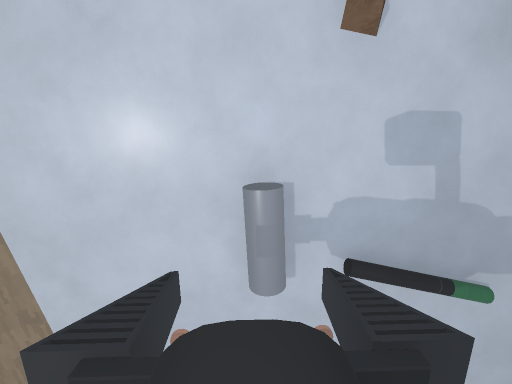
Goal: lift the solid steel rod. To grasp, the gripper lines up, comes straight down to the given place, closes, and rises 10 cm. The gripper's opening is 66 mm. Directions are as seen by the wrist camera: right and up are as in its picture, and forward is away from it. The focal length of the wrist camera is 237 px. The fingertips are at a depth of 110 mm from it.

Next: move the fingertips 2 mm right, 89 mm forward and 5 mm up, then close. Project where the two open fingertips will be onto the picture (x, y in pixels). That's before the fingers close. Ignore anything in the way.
(215, 238) and (294, 237)

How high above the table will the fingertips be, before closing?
17 mm

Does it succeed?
Yes
